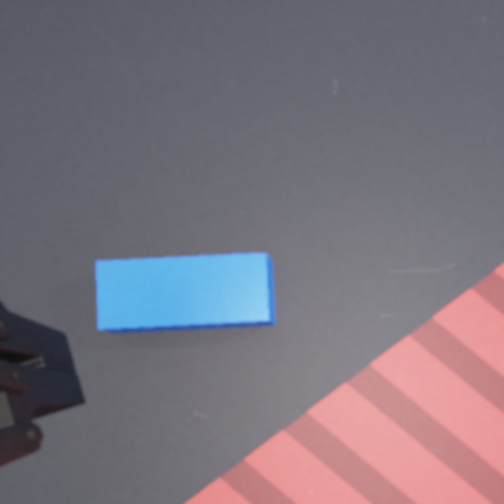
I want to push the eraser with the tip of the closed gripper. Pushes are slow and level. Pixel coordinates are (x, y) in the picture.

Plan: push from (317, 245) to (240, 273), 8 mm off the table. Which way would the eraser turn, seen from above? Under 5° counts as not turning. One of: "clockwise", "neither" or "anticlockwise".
neither
